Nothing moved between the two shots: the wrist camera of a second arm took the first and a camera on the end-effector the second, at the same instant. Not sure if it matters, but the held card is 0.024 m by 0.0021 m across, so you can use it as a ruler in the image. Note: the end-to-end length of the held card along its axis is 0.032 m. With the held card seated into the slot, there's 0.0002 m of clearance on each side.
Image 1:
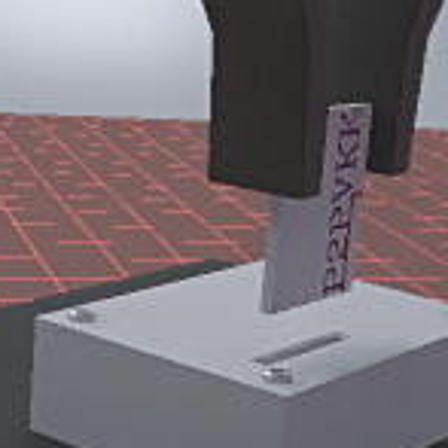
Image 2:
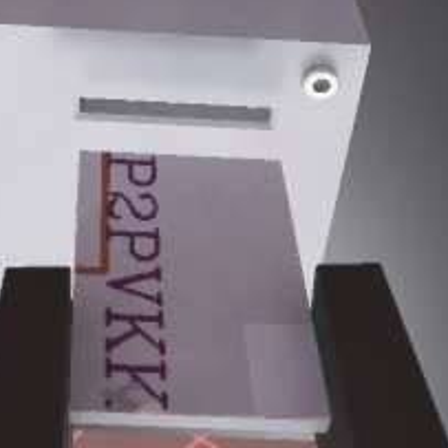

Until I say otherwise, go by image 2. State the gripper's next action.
It's lined up and straight, so slide it straight in.

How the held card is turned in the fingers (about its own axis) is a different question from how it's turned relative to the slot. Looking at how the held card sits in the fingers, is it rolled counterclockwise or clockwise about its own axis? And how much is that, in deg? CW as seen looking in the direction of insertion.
Clockwise, 5 degrees
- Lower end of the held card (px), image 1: (307, 301)
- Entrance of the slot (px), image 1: (302, 347)
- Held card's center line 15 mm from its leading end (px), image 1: (316, 212)
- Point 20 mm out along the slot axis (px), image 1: (314, 230)
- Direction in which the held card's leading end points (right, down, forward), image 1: [-0.08, 0.96, 0.25]
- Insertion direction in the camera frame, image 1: [-0.08, 0.96, 0.25]
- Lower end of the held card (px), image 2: (179, 160)
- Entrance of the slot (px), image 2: (175, 113)
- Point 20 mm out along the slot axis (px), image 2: (185, 243)
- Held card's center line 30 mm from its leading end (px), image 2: (198, 401)
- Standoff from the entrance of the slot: 8.0 mm
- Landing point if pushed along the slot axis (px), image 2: (175, 113)
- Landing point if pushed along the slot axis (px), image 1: (302, 347)
